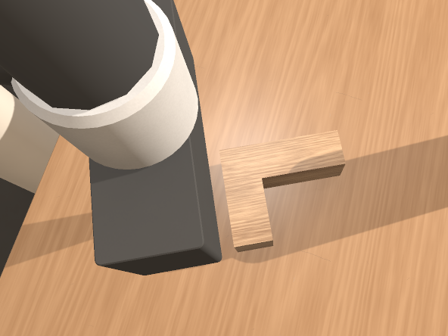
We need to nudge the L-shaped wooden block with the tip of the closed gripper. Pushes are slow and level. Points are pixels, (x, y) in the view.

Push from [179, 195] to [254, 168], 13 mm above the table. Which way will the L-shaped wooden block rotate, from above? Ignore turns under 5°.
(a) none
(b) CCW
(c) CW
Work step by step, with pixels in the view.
In the view, it goes mostly right.
The center of mass is at [271, 180].
The push's line passes above the center of mass.
Pushing right, above the center of mass, turns it clockwise.
Answer: c
